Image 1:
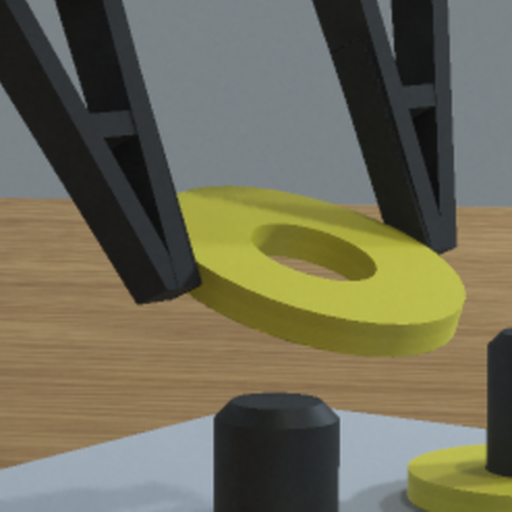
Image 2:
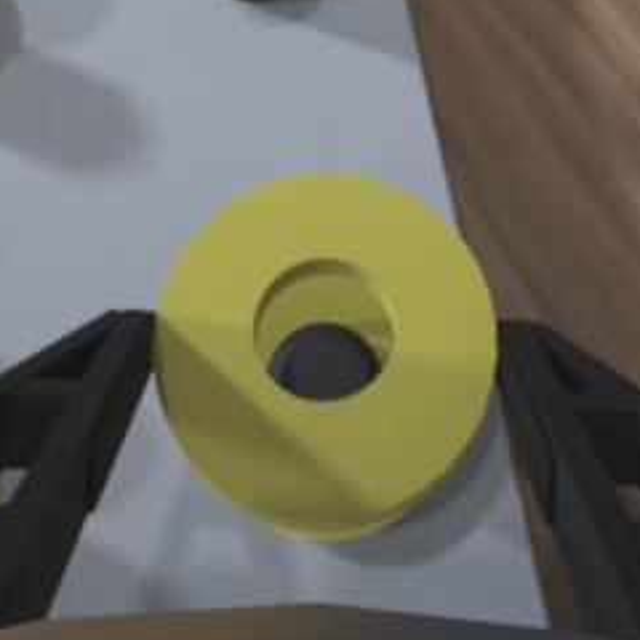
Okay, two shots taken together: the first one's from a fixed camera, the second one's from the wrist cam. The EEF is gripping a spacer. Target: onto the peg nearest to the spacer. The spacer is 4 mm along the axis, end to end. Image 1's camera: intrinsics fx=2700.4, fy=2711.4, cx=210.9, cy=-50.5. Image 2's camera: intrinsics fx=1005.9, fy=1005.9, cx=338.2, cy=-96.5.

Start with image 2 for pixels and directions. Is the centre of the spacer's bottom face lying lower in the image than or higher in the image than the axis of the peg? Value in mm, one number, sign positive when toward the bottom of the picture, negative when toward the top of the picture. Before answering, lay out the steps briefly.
Leading end at (325, 342), peg at (323, 387)
Gap along the axis ≈ 14.7 mm
Pushed straight on, it lands at (327, 344)
Its miss has a component of 43.5 px toward the top of the picture
Scale that way ≈ 8.76 px/mm
Offset = 43.5 / 8.76 = 5.0 mm
So: -5.0

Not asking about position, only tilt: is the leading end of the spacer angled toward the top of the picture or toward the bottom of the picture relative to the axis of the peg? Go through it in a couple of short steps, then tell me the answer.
Leading end at (325, 342)
10 mm back along its center line: (322, 304)
If it were straight, that would be at (323, 340)
The difference has a component of 35.4 px toward the top of the picture
At about 10.27 px/mm, that's 35.4 / 10.27 = 3.4 mm
Its back end leans asin(3.4 / 10) = 20° that way, so its leading end points toward the bottom of the picture
So: Down

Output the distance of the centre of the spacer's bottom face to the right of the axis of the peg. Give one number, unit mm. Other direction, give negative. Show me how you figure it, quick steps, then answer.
Leading end at (325, 342), peg at (323, 387)
Gap along the axis ≈ 14.7 mm
Pushed straight on, it lands at (327, 344)
Its miss has a component of 3.5 px right
Scale that way ≈ 7.96 px/mm
Offset = 3.5 / 7.96 = 0.4 mm
So: 0.4
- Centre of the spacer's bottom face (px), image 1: (303, 284)
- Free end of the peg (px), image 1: (276, 400)
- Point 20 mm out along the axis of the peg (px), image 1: (277, 236)
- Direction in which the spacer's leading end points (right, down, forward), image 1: [-0.25, 0.93, 0.25]
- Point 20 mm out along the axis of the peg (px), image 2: (320, 391)
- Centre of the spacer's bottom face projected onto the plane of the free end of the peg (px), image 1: (303, 406)
